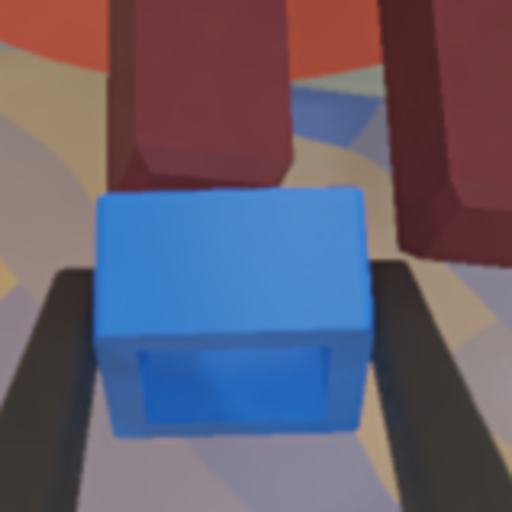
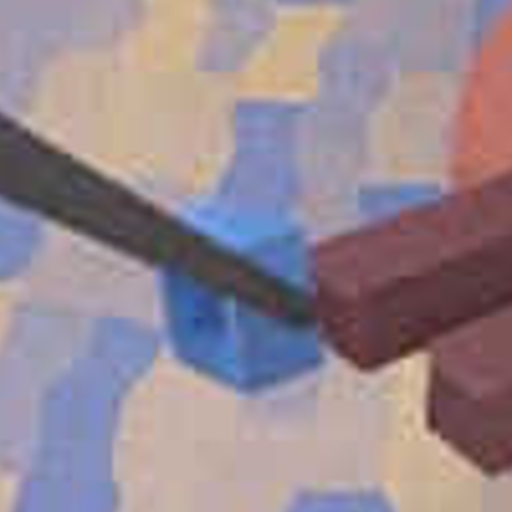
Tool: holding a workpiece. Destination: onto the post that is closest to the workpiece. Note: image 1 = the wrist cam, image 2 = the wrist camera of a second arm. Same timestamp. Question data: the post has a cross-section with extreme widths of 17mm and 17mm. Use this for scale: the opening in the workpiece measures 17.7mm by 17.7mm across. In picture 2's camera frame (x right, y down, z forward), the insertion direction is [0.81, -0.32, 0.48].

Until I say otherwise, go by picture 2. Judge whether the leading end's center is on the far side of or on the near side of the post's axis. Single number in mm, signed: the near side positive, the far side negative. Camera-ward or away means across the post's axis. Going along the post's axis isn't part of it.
7.4
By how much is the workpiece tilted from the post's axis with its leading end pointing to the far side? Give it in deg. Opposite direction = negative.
0
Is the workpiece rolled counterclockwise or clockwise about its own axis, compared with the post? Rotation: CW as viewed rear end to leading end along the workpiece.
counterclockwise
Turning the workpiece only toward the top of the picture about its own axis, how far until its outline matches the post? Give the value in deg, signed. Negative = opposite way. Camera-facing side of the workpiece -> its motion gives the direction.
-15
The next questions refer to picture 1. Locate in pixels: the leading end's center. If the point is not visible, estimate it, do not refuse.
[231, 251]
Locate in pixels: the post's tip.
[197, 208]
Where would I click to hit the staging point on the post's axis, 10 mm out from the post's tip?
[198, 292]
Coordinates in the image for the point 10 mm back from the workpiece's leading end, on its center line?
[233, 343]
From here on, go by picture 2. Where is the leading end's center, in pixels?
[273, 279]
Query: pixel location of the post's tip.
[325, 314]
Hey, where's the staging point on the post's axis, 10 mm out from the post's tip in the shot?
[276, 333]
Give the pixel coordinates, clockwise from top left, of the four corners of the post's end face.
[303, 264], [348, 299], [347, 364], [303, 328]
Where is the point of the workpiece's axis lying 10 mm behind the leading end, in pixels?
[221, 298]
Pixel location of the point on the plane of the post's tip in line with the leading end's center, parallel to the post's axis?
[327, 259]
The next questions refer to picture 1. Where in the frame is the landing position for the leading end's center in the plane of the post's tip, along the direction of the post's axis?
[228, 156]
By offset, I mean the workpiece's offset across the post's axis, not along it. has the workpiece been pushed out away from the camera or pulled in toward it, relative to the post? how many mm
pulled in toward the camera, 10.7 mm
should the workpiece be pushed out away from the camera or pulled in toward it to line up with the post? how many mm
pushed out away from the camera, 10.7 mm
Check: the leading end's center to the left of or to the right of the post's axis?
right
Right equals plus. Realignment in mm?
-3.4 mm
